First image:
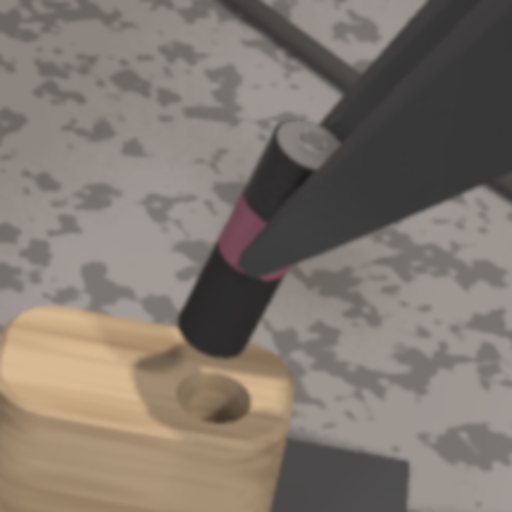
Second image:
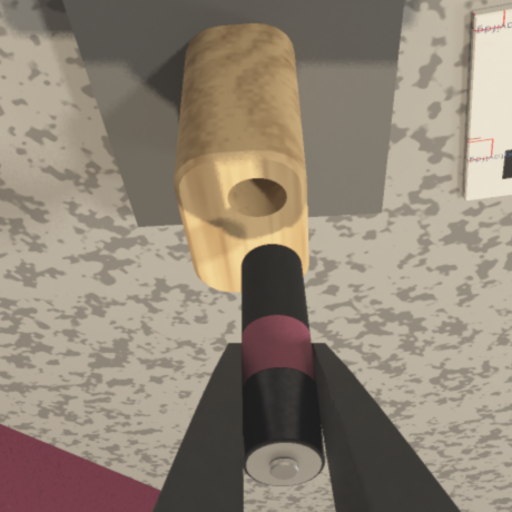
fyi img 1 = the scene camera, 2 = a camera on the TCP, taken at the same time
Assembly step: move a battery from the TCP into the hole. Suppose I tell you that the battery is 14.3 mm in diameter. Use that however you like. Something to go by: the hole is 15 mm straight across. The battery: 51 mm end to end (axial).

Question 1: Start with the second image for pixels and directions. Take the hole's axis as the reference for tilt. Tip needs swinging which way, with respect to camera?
Toward the camera.

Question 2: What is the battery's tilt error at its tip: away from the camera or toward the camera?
The tip is off by 13° away from the camera.

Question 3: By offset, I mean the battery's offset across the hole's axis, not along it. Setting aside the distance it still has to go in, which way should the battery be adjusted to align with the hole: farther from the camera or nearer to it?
Nearer

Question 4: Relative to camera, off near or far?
Far

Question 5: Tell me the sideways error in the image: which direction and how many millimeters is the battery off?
Right, 2.9 mm
